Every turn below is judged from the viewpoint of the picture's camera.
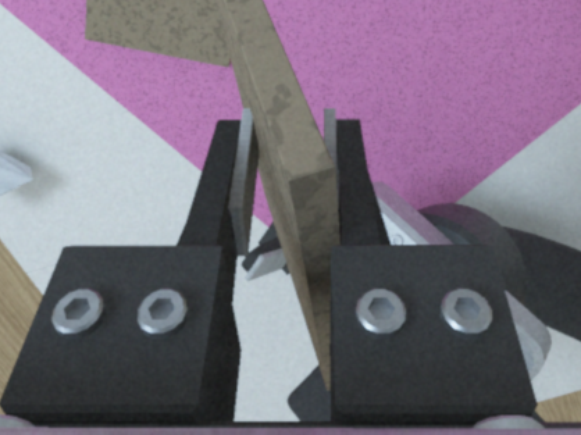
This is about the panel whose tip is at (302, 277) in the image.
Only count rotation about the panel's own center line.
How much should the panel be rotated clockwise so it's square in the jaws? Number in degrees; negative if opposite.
+18
